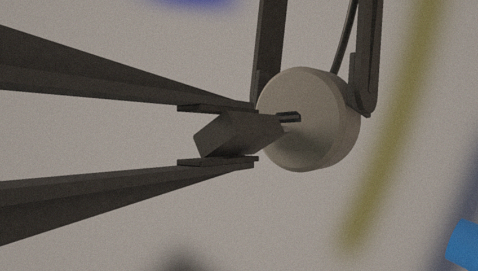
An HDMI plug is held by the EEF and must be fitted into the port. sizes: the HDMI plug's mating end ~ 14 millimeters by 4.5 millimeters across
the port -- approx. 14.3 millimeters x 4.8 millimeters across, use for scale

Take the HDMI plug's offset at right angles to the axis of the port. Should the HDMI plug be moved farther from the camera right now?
No
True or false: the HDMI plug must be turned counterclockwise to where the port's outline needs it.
False
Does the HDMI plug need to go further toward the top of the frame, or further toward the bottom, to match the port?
Further toward the top
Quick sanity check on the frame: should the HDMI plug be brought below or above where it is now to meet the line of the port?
Above
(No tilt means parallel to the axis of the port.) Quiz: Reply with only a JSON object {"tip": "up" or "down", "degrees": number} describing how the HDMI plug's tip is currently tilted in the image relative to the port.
{"tip": "down", "degrees": 2}
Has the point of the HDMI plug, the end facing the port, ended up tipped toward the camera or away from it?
Away from it
